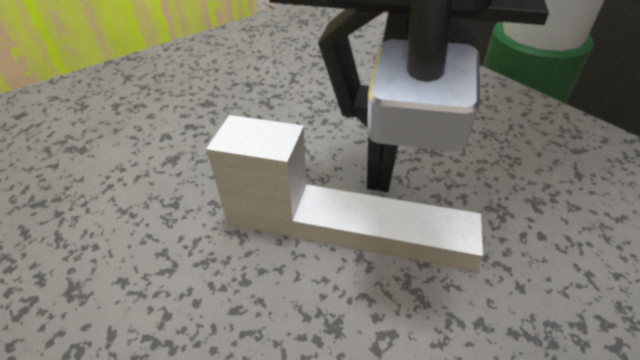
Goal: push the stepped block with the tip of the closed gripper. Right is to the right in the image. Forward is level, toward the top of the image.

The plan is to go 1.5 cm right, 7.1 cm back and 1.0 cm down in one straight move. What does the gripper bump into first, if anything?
The stepped block
